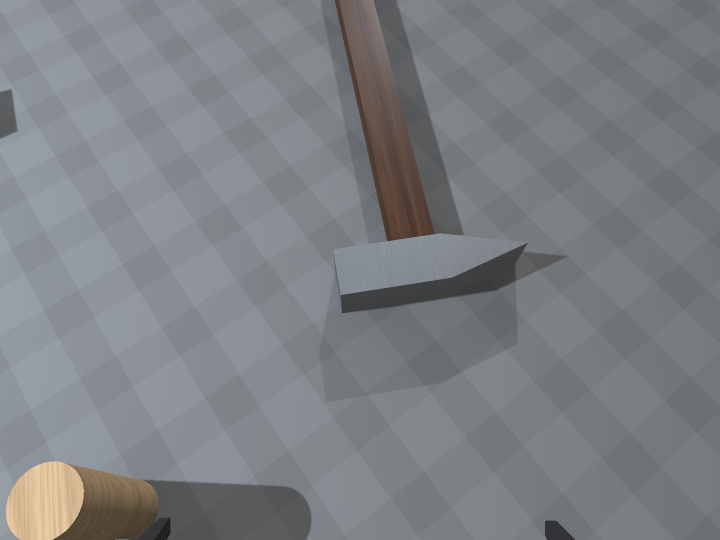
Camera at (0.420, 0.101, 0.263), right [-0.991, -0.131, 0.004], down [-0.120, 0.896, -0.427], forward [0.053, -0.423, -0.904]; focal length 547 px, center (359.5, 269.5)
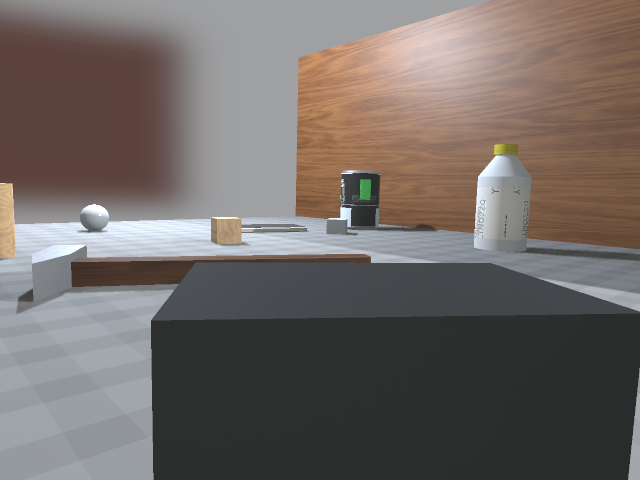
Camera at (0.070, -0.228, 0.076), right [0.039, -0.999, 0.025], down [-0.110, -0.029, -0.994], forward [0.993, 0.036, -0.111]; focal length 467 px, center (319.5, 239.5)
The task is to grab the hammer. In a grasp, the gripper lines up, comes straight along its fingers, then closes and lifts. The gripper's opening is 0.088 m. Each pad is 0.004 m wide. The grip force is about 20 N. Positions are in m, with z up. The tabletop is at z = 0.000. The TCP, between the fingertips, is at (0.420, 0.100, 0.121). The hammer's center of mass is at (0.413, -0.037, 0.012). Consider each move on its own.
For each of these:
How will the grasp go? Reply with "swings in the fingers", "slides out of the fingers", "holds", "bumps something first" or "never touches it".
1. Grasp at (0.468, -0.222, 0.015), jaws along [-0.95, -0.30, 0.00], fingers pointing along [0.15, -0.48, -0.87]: swings in the fingers
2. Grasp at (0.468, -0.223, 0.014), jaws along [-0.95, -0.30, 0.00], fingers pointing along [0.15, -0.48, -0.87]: swings in the fingers
